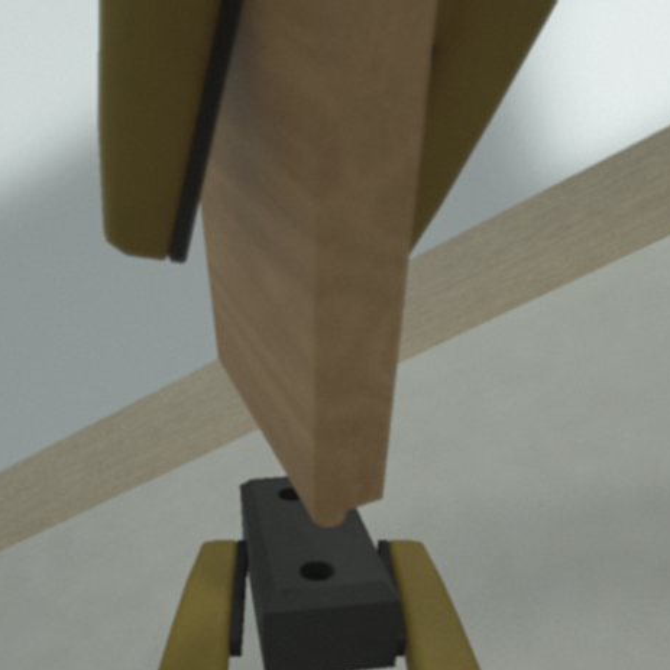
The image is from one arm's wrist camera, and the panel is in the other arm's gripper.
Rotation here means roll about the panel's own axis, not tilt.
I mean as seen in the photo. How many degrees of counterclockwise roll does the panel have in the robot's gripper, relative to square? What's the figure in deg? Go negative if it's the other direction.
3
